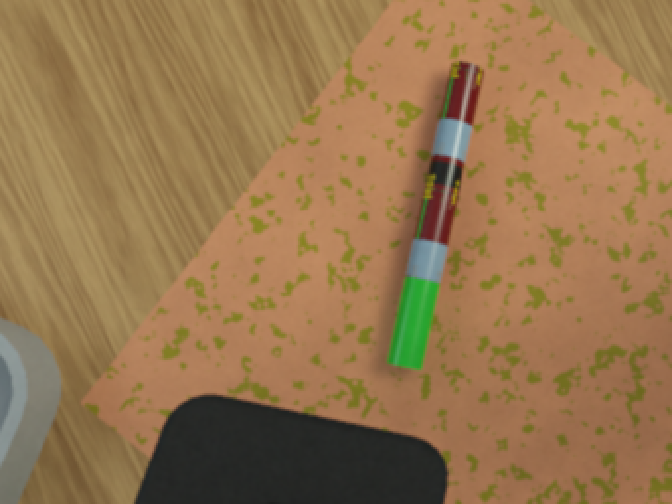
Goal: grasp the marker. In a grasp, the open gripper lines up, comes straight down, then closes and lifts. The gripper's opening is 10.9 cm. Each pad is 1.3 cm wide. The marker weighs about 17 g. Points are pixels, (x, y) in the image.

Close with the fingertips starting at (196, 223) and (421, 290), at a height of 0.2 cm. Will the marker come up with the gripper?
No.
